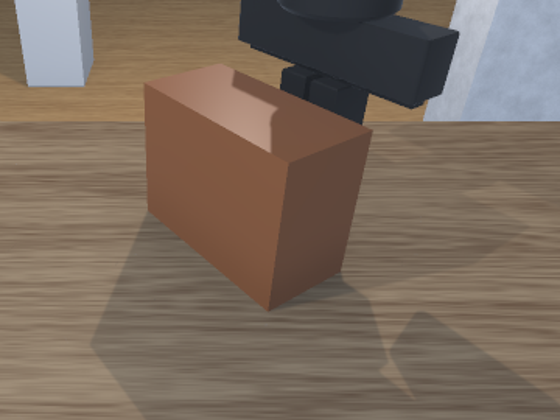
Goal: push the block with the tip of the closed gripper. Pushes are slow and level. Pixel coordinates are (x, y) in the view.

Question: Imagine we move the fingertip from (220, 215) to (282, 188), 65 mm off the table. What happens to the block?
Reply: It slides, and turns counterclockwise by about 20° (seen from above).
